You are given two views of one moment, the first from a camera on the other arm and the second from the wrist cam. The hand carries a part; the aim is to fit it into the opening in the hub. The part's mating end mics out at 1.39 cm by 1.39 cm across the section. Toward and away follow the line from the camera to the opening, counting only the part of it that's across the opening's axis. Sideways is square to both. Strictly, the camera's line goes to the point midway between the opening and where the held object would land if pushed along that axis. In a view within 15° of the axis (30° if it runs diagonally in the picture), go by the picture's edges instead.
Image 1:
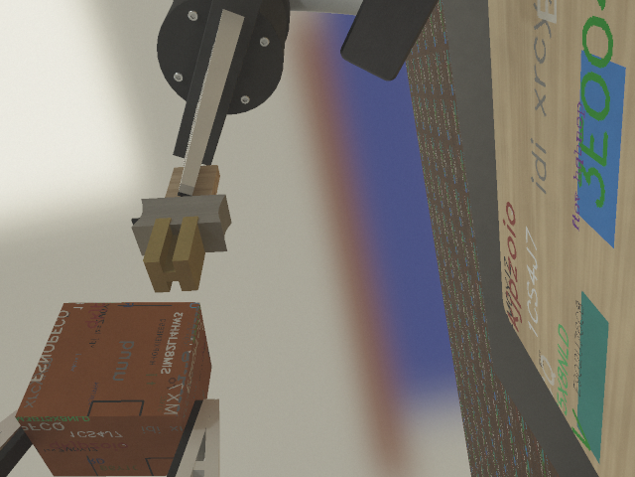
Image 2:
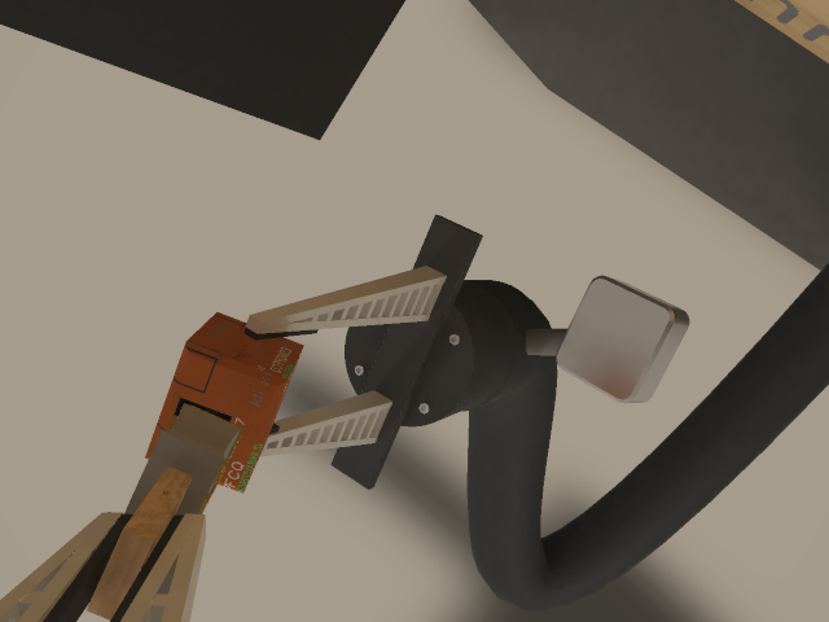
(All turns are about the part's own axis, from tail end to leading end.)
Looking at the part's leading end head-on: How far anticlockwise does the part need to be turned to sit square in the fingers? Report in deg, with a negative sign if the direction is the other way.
-25

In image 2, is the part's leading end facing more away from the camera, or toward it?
away

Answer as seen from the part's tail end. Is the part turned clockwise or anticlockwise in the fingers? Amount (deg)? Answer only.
25° clockwise

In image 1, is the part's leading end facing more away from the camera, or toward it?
toward
